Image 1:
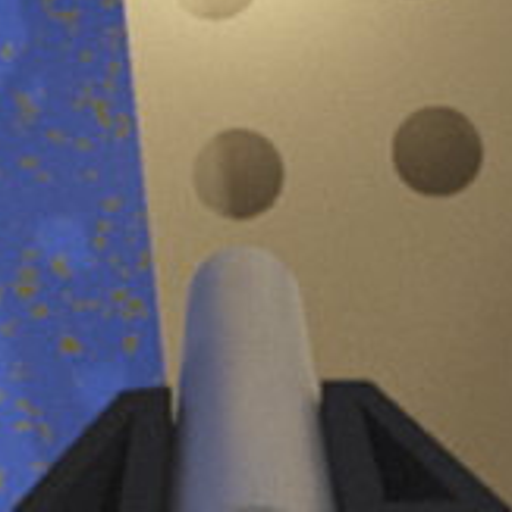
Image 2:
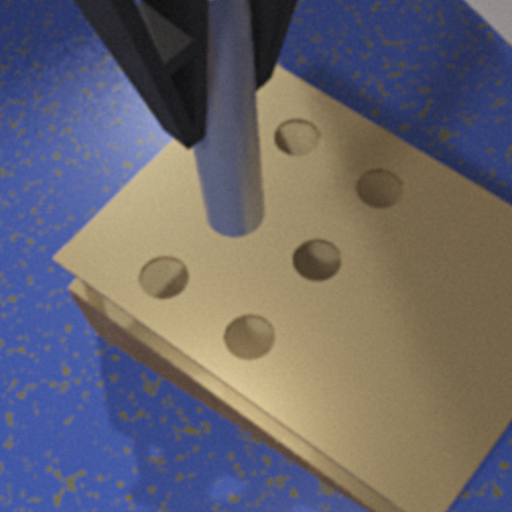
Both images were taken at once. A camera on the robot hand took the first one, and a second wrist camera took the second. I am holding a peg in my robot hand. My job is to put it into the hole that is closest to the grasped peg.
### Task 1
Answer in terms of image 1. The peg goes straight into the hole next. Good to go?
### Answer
Yes. It's lined up and straight, so push it straight in.
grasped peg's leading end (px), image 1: (243, 305)
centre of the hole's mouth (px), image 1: (238, 174)
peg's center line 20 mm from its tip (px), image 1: (246, 372)
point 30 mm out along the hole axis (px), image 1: (240, 226)
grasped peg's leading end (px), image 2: (235, 212)
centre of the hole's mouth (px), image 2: (249, 337)
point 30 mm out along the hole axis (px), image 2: (243, 284)
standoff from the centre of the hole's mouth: 6.1 cm
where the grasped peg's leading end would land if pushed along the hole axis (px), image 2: (249, 337)
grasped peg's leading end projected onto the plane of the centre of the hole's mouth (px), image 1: (238, 175)
